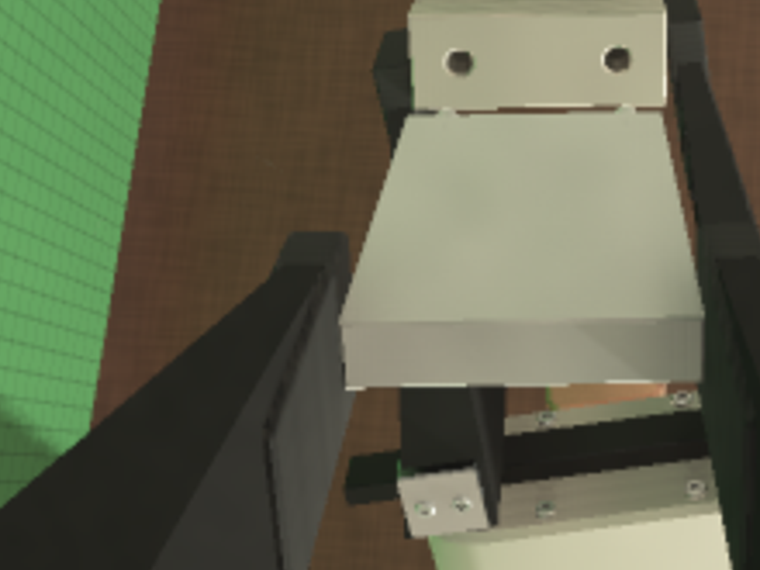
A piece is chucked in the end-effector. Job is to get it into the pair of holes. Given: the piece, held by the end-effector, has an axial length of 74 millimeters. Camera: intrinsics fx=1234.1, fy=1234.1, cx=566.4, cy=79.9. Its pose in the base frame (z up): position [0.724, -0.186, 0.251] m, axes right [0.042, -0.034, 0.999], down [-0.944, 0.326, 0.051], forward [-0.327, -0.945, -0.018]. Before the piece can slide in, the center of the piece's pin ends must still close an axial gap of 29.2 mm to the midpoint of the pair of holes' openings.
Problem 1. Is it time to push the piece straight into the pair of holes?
Yes. It's lined up and straight, so slide it straight in.
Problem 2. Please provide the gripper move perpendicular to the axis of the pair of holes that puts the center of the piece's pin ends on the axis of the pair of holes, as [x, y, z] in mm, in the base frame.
[0.3, 0.0, -0.1]
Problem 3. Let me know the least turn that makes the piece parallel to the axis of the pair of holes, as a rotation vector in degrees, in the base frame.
[0, 0, 0]
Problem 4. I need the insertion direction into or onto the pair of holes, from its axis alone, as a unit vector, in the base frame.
[0.00, -1.00, -0.04]
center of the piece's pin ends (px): (536, 117)
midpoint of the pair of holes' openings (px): (538, 61)
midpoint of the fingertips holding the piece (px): (525, 303)
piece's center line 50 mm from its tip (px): (528, 254)
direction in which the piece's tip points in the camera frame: [0.00, -0.33, 0.94]
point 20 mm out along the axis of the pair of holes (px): (536, 97)
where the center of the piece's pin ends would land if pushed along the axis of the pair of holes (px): (538, 63)
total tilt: 0.1°
